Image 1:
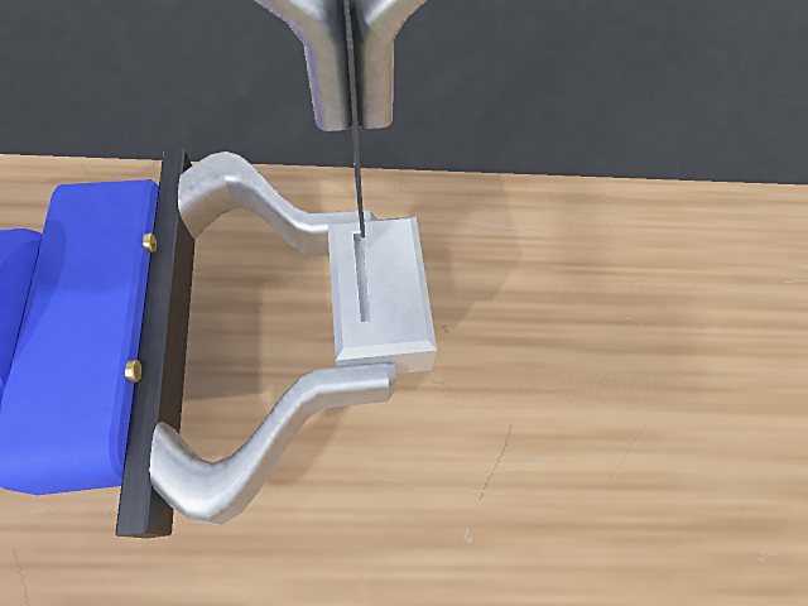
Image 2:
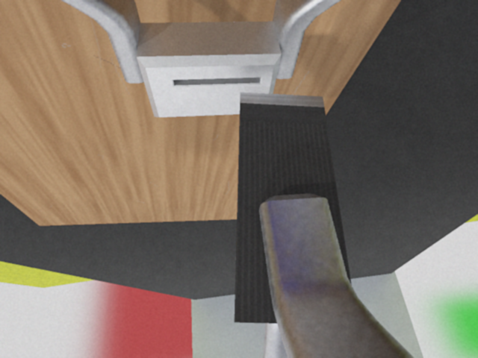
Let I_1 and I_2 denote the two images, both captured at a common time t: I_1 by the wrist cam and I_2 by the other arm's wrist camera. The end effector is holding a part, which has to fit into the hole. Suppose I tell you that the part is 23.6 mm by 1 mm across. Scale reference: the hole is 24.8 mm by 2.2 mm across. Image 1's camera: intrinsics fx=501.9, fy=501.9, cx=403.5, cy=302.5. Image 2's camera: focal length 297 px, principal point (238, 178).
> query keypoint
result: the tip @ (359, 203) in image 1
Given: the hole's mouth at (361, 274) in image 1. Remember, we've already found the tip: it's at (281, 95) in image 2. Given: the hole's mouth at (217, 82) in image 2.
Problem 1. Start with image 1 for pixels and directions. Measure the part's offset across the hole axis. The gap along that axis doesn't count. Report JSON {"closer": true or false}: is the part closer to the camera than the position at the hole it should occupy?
{"closer": false}

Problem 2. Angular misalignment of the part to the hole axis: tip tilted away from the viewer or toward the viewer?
away

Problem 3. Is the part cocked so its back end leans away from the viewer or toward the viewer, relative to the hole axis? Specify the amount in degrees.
toward, 6.7 degrees

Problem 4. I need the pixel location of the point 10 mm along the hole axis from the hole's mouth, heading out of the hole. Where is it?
(359, 252)

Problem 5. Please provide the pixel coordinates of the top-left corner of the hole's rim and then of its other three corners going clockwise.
(353, 232), (361, 232), (370, 319), (360, 320)

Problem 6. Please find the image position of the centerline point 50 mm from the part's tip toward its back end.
(348, 35)

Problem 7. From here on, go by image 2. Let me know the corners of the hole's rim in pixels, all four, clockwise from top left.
(172, 80), (261, 77), (260, 83), (174, 86)

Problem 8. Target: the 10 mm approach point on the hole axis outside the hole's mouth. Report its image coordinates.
(220, 109)

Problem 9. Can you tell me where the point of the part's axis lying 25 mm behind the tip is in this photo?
(286, 171)

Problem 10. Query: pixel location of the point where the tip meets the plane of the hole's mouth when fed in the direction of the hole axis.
(278, 83)

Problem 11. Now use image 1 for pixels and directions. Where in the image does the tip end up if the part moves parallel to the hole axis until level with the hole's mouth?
(360, 214)

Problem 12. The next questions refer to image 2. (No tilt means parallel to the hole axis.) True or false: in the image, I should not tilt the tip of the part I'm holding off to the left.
False
